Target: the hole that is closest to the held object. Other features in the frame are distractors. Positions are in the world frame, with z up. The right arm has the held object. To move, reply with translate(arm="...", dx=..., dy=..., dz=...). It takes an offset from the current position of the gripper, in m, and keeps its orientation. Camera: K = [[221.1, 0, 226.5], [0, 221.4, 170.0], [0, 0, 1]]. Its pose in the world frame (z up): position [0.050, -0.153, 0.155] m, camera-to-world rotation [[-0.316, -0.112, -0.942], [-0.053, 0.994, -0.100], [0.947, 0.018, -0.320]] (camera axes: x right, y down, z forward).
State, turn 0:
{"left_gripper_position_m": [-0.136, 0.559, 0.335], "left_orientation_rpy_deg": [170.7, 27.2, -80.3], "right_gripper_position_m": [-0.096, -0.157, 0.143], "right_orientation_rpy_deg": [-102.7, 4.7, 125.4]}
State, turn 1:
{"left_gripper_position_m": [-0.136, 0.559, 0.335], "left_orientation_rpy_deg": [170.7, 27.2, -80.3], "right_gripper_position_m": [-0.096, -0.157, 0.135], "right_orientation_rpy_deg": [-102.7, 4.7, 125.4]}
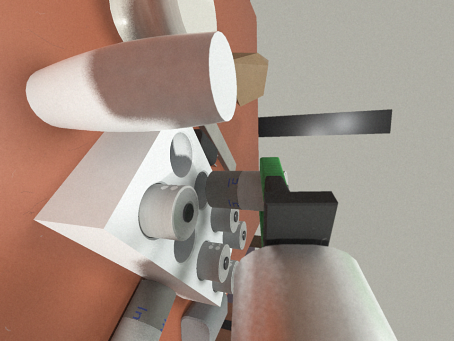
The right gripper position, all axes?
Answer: [-0.096, -0.157, 0.135]
